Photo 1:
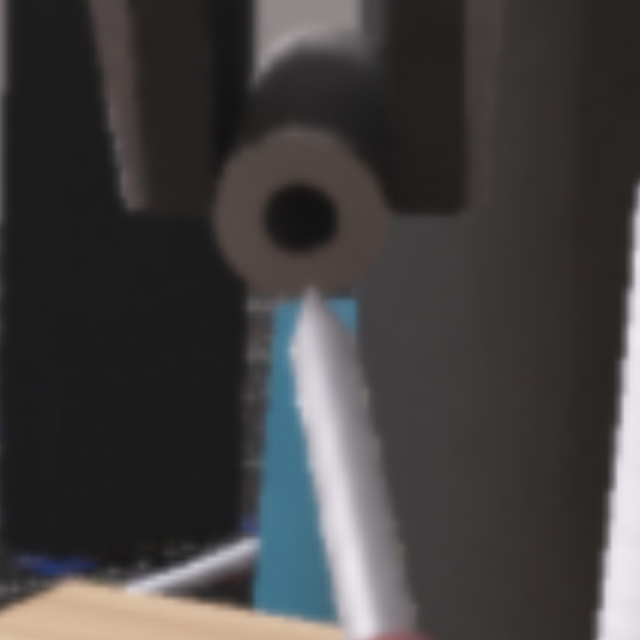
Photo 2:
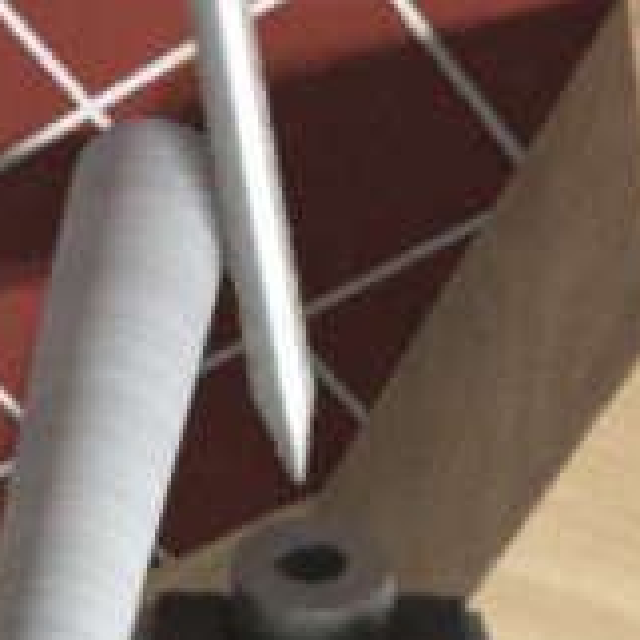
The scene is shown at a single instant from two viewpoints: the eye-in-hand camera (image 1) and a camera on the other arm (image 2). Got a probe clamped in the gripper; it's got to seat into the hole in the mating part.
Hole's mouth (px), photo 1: (300, 219)
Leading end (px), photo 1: (312, 291)
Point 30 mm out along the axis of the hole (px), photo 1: (267, 369)
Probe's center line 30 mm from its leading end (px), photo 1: (365, 561)
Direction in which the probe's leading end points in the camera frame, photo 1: [-0.18, -0.62, 0.76]
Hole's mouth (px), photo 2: (311, 562)
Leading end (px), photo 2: (298, 480)
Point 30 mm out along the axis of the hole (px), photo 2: (314, 204)
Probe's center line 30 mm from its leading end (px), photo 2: (233, 94)
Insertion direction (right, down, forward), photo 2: [0.00, 0.88, 0.47]
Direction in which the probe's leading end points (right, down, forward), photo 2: [0.16, 0.97, 0.20]
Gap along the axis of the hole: 4.8 mm
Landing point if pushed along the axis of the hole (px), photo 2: (298, 533)
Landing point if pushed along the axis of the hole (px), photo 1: (316, 269)
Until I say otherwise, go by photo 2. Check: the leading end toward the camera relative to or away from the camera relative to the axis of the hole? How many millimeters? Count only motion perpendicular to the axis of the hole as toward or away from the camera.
Away, 3.9 mm
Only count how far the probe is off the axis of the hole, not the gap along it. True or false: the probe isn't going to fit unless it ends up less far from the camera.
True
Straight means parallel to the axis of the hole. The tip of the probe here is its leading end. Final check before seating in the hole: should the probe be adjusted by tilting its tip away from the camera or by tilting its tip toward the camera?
It should be adjusted by tilting its tip 16° away from the camera.
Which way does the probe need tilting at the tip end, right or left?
Left
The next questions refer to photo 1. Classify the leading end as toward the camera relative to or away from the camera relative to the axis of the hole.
Away
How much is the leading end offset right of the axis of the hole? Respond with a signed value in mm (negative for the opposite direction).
1.9
